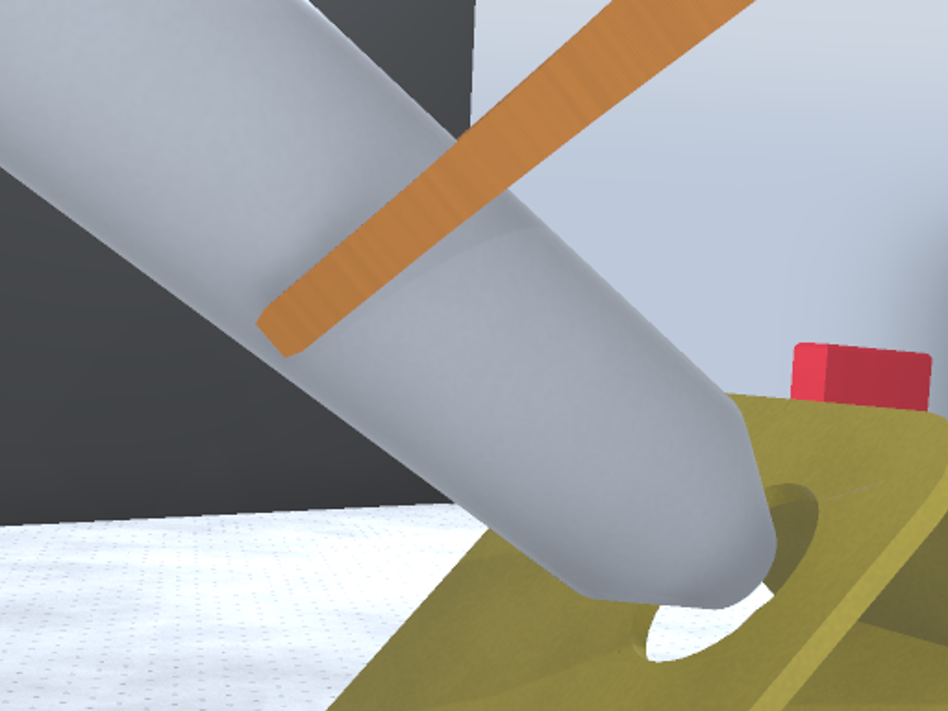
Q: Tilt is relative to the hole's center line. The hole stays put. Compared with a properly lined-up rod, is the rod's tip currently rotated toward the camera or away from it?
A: The tip is rotated 17° away from the camera.

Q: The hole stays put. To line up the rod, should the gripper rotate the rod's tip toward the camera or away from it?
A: Rotate the tip 17° toward the camera.

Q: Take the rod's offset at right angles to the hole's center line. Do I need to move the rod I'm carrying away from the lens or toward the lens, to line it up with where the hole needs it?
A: I need to move it away from the lens.

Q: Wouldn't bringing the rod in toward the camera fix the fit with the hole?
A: No

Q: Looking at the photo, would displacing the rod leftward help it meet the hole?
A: Yes

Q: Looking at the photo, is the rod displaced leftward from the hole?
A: No

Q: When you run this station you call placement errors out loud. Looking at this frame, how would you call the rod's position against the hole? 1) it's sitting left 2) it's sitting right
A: 2
